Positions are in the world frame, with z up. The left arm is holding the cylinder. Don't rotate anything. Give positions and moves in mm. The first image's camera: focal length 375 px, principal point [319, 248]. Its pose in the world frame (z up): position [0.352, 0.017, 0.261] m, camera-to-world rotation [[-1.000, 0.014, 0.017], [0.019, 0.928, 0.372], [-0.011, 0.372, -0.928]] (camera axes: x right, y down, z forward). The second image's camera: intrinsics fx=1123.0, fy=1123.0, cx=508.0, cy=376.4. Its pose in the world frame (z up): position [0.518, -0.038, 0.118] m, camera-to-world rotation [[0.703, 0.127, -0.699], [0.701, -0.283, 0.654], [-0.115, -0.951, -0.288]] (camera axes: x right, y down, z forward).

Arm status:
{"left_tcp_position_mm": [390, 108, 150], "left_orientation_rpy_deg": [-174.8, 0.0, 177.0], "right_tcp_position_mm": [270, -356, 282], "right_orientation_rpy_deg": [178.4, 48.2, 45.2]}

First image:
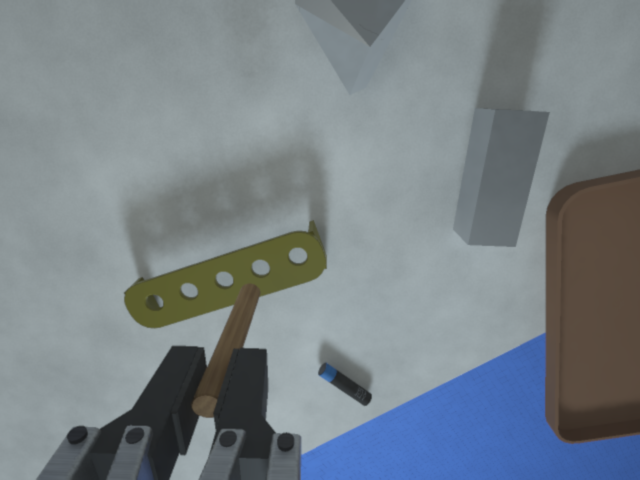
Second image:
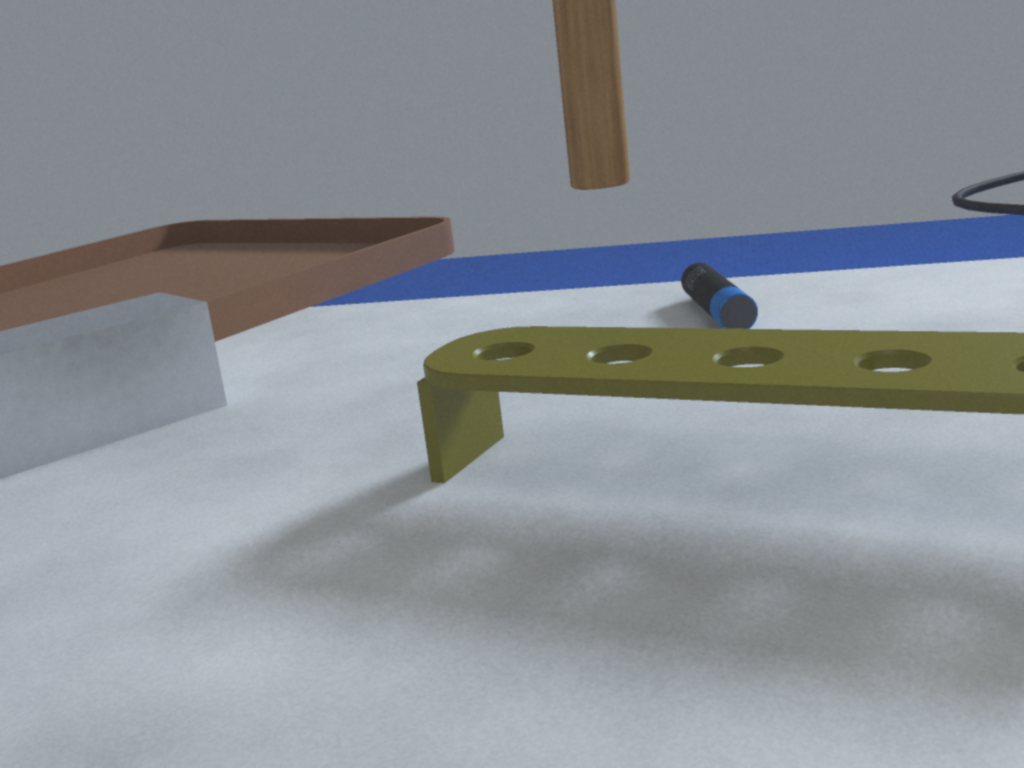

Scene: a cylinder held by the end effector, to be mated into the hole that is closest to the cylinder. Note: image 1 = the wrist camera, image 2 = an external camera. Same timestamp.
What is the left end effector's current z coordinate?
150
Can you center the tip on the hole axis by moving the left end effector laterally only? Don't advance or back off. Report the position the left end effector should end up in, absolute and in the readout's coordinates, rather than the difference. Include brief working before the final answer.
Now at [390, 108, 150]
Move by [0, 1, 0]
x: 390 + 0 = 390
y: 108 + 1 = 109
z: 150 + 0 = 150
=> [390, 109, 150]
